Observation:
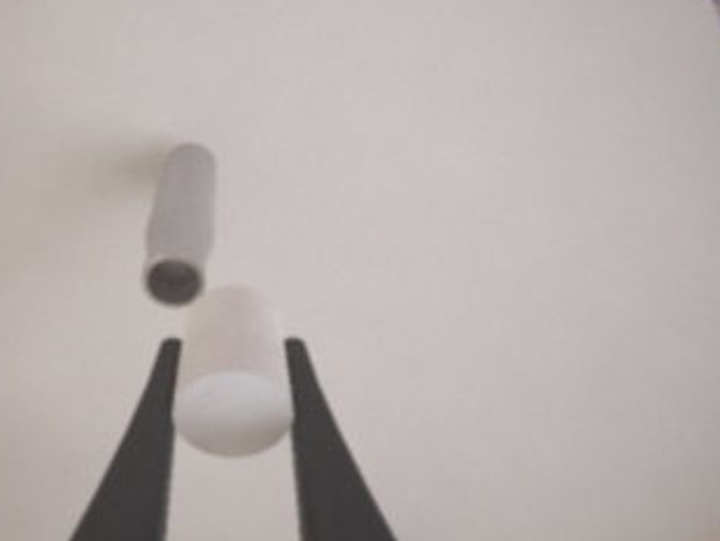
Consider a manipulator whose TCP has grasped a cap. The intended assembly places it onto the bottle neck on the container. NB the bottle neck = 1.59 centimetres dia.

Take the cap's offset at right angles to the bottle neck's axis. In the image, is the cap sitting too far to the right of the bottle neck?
Yes

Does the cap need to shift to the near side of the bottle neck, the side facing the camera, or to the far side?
near

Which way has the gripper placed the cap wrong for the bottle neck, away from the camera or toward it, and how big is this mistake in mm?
Away from the camera, 2 mm.

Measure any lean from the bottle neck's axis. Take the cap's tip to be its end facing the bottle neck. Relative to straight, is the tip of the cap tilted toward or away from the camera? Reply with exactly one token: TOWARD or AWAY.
AWAY

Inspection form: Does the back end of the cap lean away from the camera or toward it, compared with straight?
The back end leans 4° toward the camera.
